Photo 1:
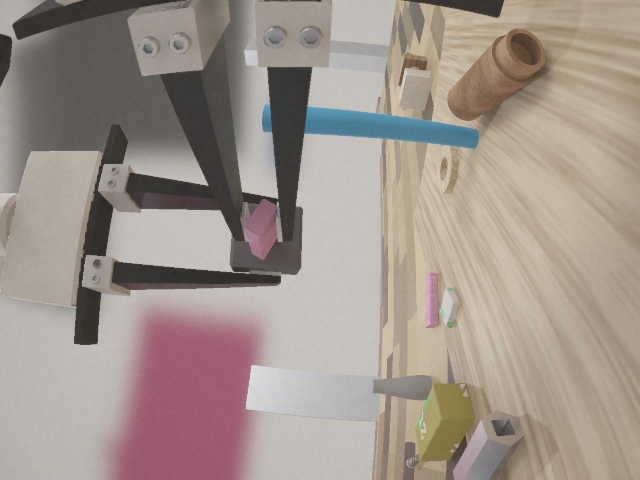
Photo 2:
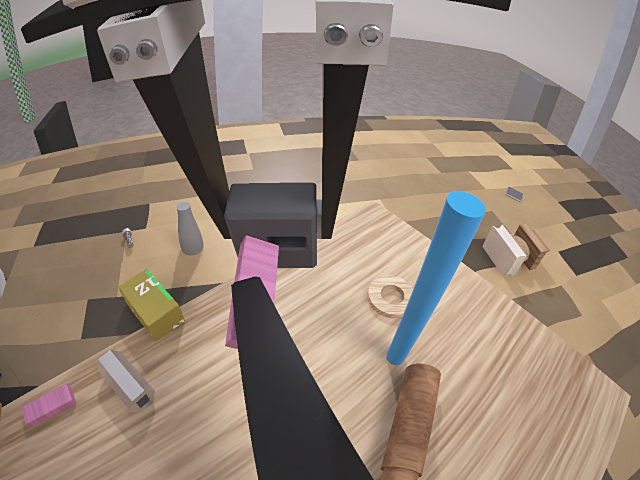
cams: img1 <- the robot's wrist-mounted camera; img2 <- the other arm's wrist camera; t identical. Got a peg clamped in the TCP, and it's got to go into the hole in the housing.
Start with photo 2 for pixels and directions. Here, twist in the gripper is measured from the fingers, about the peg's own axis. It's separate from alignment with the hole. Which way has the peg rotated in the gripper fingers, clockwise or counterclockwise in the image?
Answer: Clockwise
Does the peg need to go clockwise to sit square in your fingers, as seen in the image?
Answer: No
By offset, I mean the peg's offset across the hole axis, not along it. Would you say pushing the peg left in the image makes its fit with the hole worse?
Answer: Yes
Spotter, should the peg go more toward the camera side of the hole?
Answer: Yes
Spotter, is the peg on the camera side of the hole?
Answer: No
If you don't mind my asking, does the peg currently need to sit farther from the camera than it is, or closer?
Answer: closer
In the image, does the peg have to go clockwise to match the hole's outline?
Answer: No.
